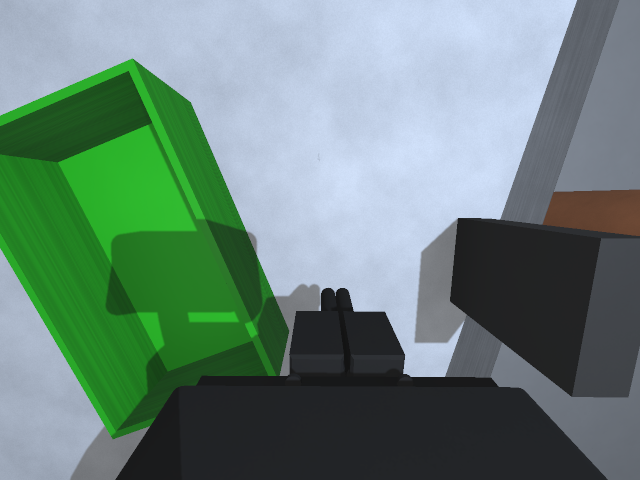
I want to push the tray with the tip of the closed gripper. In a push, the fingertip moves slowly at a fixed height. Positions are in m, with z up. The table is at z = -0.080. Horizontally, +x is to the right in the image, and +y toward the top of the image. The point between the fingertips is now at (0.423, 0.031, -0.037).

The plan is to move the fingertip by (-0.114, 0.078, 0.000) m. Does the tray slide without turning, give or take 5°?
No.

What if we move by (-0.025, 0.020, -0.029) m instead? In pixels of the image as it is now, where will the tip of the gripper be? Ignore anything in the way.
(295, 254)

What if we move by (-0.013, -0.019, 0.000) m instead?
(312, 333)

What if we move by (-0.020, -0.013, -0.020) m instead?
(301, 309)
